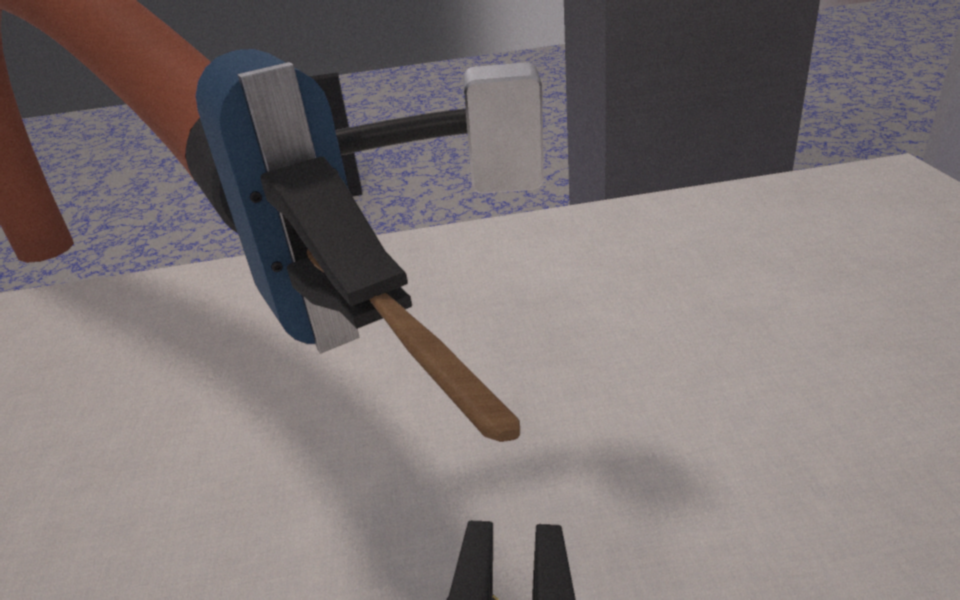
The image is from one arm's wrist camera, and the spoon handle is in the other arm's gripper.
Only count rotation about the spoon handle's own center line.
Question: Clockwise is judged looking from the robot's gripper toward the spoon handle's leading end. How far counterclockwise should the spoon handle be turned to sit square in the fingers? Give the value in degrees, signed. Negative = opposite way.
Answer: -22
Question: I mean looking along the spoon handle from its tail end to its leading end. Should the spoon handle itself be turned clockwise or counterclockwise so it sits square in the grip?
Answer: clockwise
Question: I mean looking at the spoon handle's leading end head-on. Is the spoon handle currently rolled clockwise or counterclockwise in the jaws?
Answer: clockwise
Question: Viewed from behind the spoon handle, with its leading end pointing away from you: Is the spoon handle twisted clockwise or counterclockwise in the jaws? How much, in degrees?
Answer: 22 degrees counterclockwise
